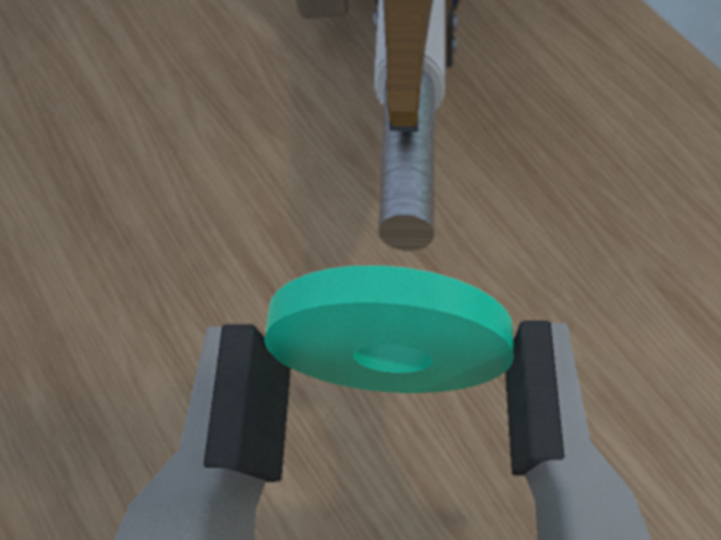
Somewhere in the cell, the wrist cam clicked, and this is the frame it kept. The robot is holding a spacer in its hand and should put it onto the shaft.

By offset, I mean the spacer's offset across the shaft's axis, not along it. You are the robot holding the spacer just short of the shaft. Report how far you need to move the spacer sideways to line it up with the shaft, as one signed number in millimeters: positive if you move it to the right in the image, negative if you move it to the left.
+2.1 mm
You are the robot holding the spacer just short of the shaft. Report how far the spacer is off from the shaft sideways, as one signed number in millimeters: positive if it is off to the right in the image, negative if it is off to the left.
-2.1 mm
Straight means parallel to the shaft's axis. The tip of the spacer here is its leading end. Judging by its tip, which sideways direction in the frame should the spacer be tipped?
Left
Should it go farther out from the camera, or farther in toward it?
Farther out from the camera, 20.2 mm.
